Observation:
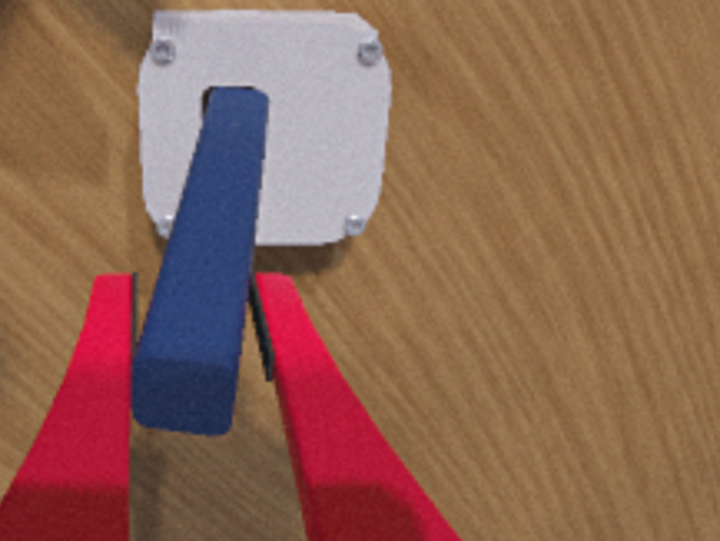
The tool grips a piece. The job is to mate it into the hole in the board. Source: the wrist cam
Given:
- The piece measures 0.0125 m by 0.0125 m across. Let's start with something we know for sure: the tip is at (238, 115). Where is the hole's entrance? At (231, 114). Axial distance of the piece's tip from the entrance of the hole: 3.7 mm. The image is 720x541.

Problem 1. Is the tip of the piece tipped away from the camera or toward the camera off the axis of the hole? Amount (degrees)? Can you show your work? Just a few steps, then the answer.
Tip at (238, 115)
50 mm back along its center line: (213, 248)
If it were straight, that would be at (266, 225)
The difference has a component of 12.6 px away from the camera
At about 5.78 px/mm, that's 12.6 / 5.78 = 2.2 mm
Its tail end leans asin(2.2 / 50) = 3° that way, so its tip points toward the camera
=> 3° toward

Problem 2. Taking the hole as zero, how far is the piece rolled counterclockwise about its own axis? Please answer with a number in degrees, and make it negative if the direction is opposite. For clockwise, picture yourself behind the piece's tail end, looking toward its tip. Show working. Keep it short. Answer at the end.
Across its tip, its midline runs from (209, 113) to (268, 118)
Matched to the hole, that would run from (209, 114) to (268, 117)
So it's rolled about 2° clockwise
=> -2

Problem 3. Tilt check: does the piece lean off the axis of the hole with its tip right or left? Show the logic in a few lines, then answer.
Tip at (238, 115)
50 mm back along its center line: (213, 248)
If it were straight, that would be at (266, 225)
The difference has a component of 57.6 px left
At about 6.58 px/mm, that's 57.6 / 6.58 = 8.8 mm
Its tail end leans asin(8.8 / 50) = 10° that way, so its tip points right
=> Right
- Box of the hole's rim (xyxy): [201, 85, 261, 142]
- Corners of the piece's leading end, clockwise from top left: (210, 85), (270, 91), (266, 145), (208, 139)
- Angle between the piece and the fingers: 13°
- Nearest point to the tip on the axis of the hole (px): (232, 120)
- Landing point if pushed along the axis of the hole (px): (237, 110)
